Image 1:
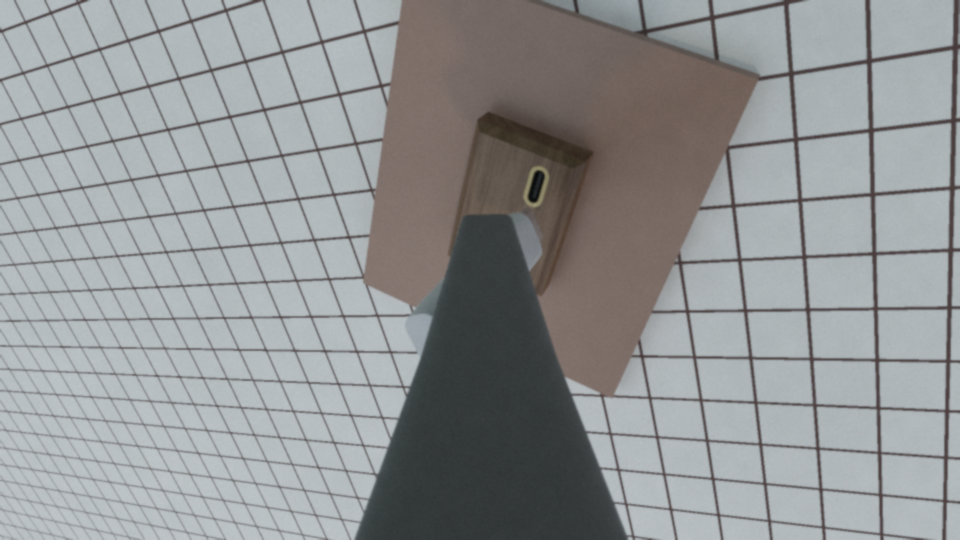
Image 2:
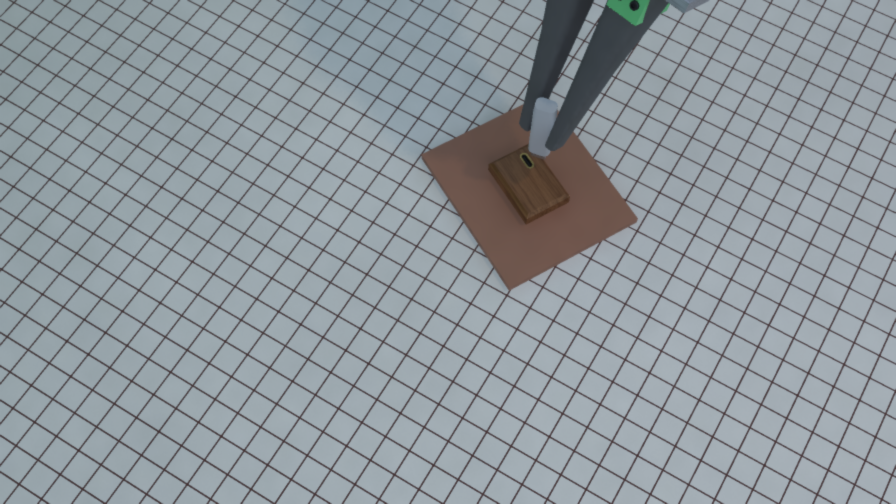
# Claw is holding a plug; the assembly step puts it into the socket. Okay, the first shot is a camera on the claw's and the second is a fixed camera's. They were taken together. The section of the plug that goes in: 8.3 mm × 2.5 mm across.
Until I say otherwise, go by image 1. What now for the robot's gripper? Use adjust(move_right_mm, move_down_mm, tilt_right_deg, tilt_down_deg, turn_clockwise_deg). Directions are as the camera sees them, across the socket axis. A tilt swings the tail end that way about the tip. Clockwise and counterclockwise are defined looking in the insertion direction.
adjust(-2.5, -5.2, 1, 0, 39)

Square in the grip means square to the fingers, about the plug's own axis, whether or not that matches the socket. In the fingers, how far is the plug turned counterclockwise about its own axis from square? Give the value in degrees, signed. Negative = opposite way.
+24
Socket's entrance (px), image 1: (536, 186)
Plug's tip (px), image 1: (533, 223)
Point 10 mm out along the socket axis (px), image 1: (520, 203)
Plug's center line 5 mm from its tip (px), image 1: (524, 233)
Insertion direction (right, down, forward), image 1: [0.40, -0.47, 0.79]
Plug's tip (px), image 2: (538, 155)
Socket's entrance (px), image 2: (527, 160)
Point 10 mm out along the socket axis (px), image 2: (528, 150)
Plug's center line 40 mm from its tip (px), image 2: (544, 115)
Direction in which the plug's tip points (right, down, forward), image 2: [0.00, 0.43, 0.90]
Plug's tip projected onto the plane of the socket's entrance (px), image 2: (537, 163)
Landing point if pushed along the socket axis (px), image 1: (545, 208)

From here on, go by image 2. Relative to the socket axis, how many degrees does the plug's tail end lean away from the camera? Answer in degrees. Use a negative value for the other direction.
-1
